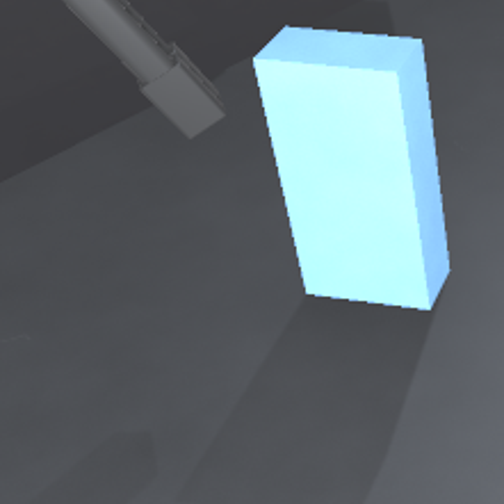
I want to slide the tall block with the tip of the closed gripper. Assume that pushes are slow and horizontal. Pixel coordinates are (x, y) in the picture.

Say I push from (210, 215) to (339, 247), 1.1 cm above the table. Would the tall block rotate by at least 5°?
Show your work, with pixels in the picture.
In the picture, it goes mostly right.
The center of mass is at (360, 174). Projected to the push's height, it's at (375, 258).
The push's line passes through the center of mass.
Pushing right, through the center of mass, slides it with almost no turn.
Answer: No.
